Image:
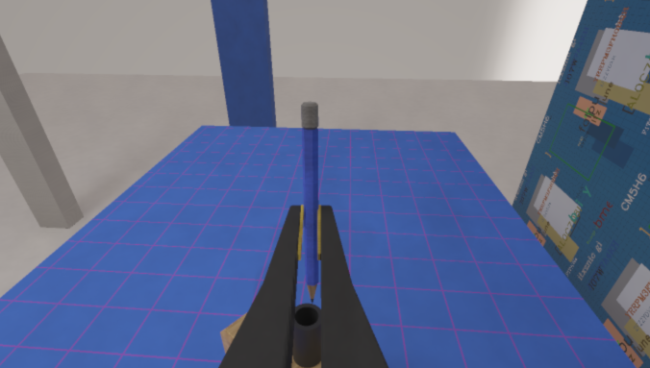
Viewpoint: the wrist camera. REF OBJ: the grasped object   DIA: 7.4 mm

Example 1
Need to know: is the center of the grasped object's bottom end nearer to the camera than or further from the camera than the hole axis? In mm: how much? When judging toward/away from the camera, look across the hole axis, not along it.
Further, 2 mm

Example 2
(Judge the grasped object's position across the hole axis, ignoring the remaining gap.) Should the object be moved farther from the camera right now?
No

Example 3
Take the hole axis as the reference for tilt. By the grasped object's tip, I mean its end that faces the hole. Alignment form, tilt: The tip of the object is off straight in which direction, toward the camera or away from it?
The tip is off straight by 7° toward the camera.

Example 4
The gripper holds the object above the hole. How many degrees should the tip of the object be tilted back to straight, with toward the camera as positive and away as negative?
-7°
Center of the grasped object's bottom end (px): (312, 302)
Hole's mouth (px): (306, 316)
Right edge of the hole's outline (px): (318, 315)
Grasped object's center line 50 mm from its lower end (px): (311, 223)
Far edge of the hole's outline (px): (306, 306)
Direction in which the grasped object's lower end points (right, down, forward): [0.00, 0.90, 0.43]
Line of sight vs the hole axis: 40°
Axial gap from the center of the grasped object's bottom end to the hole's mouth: 9 mm
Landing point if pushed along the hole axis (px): (312, 313)
